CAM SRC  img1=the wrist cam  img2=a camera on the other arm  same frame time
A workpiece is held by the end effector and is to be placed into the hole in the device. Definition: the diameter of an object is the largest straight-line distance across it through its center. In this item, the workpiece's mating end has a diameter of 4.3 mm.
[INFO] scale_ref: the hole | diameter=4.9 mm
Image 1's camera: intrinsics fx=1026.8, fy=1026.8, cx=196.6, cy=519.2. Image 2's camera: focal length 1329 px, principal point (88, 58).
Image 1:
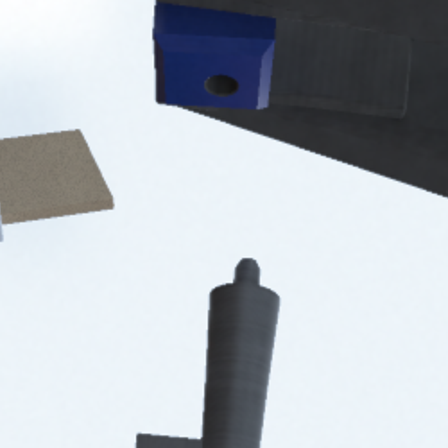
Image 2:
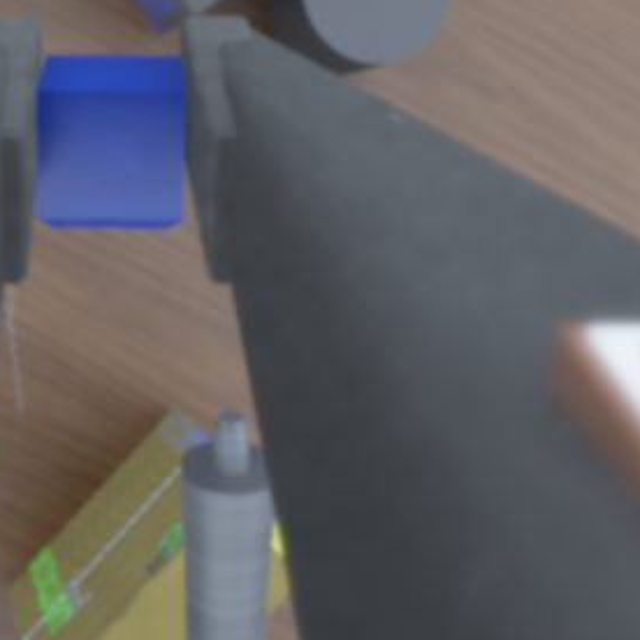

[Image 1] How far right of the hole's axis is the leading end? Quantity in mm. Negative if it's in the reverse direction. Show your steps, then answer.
Leading end at (248, 261), hole at (221, 85)
Gap along the axis ≈ 22.3 mm
Pushed straight in, it lands at (255, 137)
Its miss has a component of 36.3 px right
Scale that way ≈ 6.3 px/mm
Offset = 36.3 / 6.3 = 5.8 mm
=> 5.8
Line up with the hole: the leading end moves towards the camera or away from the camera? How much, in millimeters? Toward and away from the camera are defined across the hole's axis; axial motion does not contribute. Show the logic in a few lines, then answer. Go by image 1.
Image 1: leading end at (248, 261), hole at (221, 85)
Image 2: leading end at (231, 416), hole at (119, 211)
Let g be the gap along the axis, d the offset away from image 1's camera, and s the offset to the right in image 1
s ≈ 5.8 mm
In image 1 it looks 25.7 mm out along the axis: 0.82 g + 0.58 d - 0.01 s = 25.7
In image 2 it looks 13.0 mm across the axis (right is positive): 1.0 d - 0.02 s = 13.0
Solving: g = 22.1 mm, d = 13.1 mm
=> 13.1 mm towards
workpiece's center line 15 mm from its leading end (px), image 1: (239, 349)
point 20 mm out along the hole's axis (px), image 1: (214, 205)
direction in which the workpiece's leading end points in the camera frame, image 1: [0.10, -0.97, 0.21]
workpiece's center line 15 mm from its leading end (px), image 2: (228, 532)
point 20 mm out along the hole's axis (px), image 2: (117, 372)
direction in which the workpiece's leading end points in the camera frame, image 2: [0.00, -0.97, -0.26]
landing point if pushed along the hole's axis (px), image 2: (236, 230)
